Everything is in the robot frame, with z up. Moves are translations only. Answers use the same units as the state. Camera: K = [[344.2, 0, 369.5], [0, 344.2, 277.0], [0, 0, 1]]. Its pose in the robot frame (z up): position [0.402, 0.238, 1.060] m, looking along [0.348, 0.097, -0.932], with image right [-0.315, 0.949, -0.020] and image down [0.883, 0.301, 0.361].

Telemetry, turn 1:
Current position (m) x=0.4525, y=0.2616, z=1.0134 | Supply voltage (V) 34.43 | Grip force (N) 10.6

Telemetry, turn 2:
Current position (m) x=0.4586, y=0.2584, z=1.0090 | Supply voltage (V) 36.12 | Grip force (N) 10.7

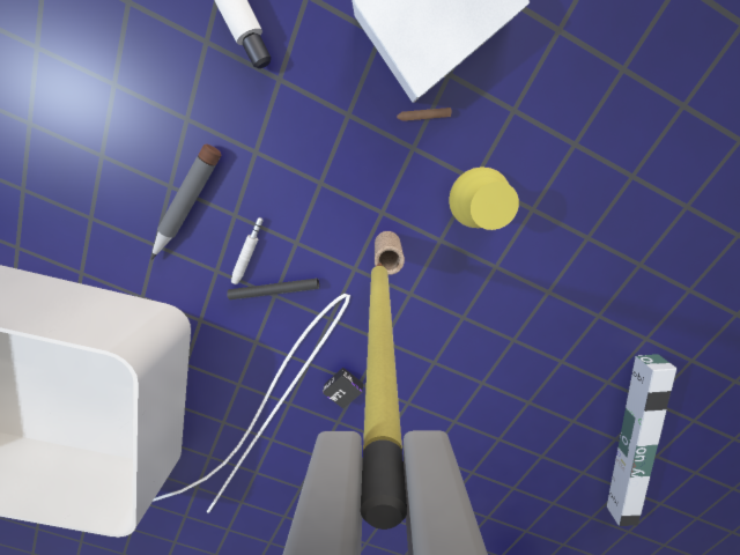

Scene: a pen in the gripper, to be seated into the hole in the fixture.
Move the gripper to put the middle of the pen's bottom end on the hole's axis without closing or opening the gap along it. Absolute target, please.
x=0.4565, y=0.2635, z=1.0090
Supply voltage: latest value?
36.12 V
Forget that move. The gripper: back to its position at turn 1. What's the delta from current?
x=-0.0061, y=0.0032, z=0.0044
